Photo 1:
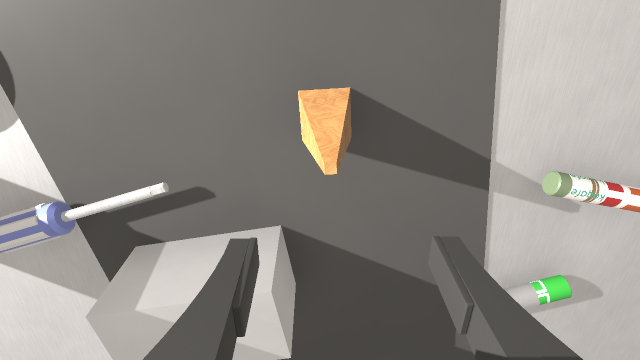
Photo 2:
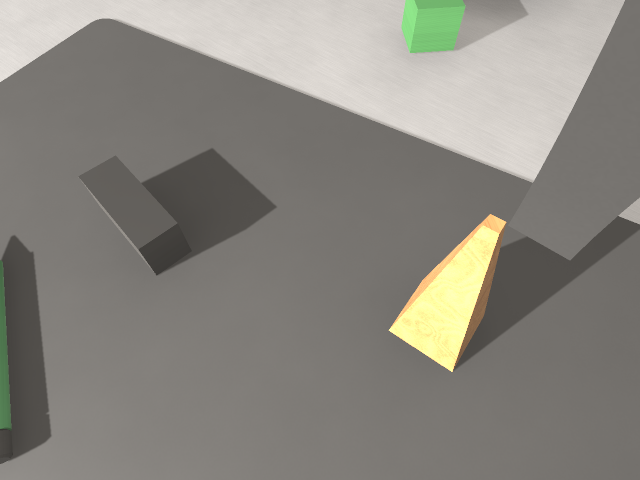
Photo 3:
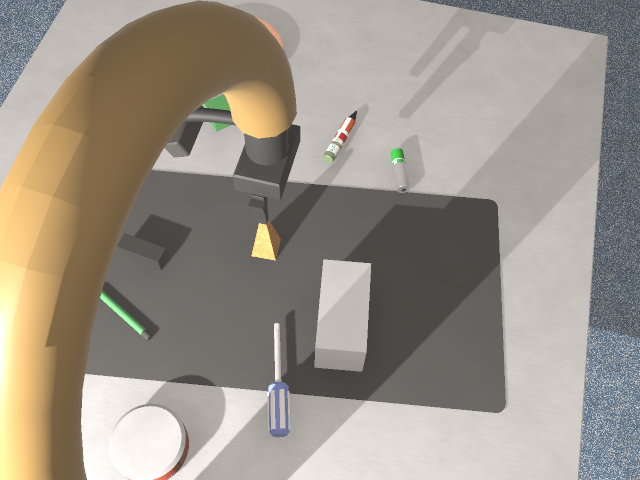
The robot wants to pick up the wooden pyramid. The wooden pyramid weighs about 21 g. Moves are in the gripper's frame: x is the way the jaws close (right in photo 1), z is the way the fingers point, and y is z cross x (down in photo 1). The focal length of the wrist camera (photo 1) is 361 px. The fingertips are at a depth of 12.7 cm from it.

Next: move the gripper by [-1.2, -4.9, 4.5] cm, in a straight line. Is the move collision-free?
Yes.

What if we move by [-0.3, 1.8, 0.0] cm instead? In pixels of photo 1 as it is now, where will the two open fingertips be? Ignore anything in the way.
[254, 288] and [415, 287]

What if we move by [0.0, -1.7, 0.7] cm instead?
[257, 200] and [430, 199]

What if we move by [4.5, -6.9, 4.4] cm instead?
[380, 28] and [539, 28]
